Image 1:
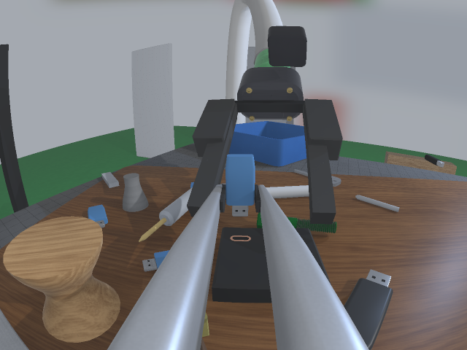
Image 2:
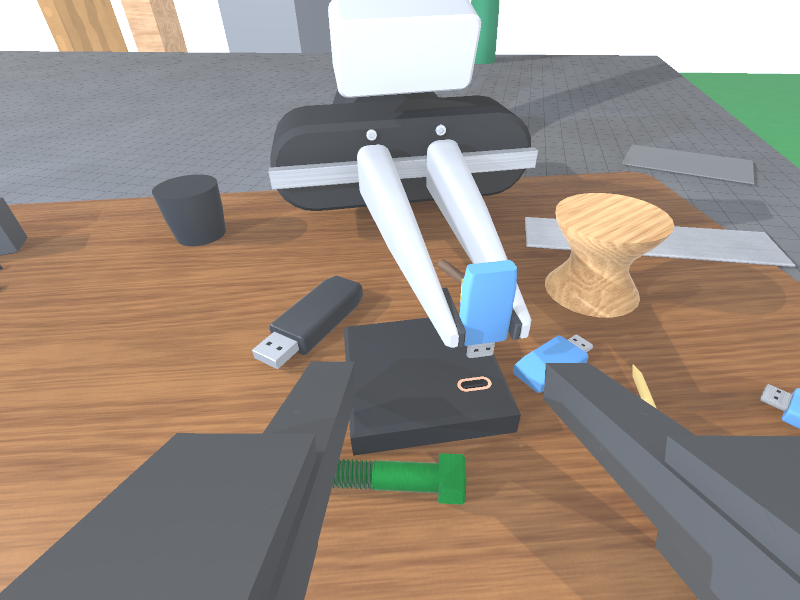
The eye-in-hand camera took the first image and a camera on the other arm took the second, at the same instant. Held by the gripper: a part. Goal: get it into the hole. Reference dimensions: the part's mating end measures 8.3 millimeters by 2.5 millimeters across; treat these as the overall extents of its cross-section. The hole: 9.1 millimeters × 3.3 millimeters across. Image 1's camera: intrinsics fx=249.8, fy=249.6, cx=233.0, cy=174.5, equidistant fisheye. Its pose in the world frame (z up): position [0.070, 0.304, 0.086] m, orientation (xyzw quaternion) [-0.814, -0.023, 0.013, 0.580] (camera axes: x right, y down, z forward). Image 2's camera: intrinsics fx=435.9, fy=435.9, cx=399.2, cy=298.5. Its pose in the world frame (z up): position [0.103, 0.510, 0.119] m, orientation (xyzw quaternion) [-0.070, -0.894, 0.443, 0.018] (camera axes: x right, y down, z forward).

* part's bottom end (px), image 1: [240, 215]
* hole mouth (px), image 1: [240, 238]
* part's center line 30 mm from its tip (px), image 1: [240, 159]
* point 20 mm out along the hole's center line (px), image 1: [241, 205]
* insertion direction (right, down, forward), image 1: [0.00, 0.95, 0.33]
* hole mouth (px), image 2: [474, 383]
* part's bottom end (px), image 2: [479, 354]
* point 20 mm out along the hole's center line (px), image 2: [479, 338]
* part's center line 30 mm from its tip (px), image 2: [491, 273]
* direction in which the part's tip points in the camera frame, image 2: [0.02, 0.79, 0.62]
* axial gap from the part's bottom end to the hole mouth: 13.8 mm
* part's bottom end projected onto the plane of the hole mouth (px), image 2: [476, 385]
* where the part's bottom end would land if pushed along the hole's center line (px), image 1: [239, 237]
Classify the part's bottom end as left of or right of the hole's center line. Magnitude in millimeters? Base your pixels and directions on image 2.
right, 0.7 mm
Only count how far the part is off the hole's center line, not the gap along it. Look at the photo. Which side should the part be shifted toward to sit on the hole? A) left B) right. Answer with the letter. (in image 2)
A
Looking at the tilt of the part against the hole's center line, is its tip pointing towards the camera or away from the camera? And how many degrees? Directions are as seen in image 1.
towards, 0.7 degrees
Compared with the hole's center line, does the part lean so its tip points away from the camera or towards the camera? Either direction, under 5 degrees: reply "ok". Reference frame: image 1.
ok
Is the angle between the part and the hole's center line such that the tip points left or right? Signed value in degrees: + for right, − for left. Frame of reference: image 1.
0.7
